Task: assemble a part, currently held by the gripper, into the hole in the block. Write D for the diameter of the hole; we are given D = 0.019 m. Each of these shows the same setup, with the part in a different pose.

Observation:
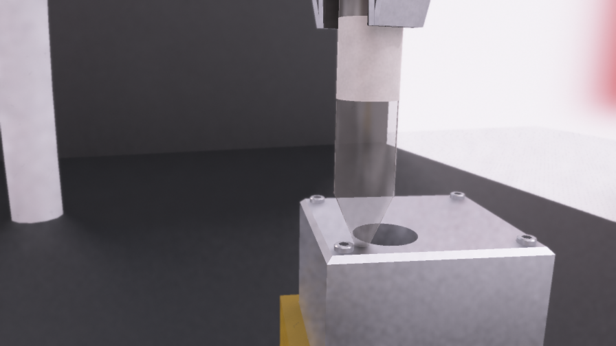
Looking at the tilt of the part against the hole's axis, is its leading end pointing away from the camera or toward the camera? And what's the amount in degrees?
0°
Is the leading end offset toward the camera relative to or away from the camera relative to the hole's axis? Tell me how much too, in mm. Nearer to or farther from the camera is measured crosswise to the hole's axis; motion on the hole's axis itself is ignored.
10 mm toward
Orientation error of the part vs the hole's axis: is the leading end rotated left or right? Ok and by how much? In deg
0°
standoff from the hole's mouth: 0 mm

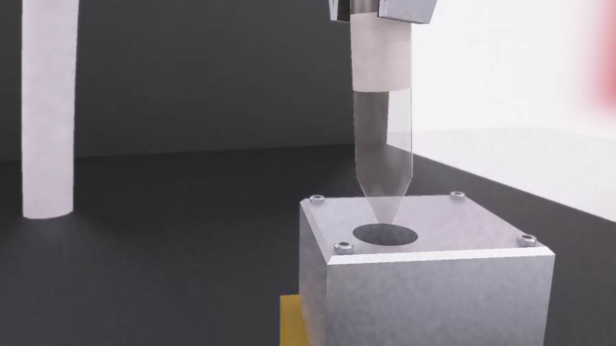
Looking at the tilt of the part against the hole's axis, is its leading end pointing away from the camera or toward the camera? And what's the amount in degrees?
3° away
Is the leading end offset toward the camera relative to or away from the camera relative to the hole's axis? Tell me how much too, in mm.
3 mm away
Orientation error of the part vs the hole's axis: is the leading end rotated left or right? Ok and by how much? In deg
4° right
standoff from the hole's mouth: 2 mm
